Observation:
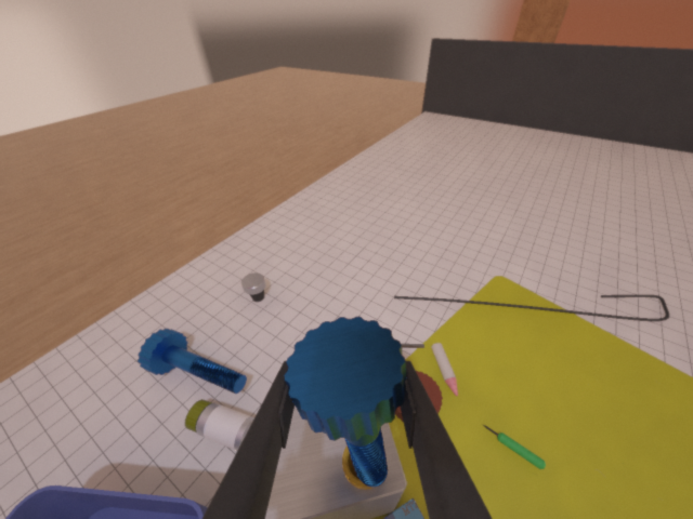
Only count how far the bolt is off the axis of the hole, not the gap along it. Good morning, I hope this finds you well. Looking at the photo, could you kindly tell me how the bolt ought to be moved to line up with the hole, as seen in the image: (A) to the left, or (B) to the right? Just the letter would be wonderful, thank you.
A

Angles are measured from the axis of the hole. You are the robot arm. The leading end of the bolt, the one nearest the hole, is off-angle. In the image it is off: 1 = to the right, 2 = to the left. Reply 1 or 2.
1

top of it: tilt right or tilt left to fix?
right

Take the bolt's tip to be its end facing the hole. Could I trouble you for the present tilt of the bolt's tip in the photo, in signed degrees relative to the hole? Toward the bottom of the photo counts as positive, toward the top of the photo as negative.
+7°

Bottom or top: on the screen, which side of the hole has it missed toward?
bottom
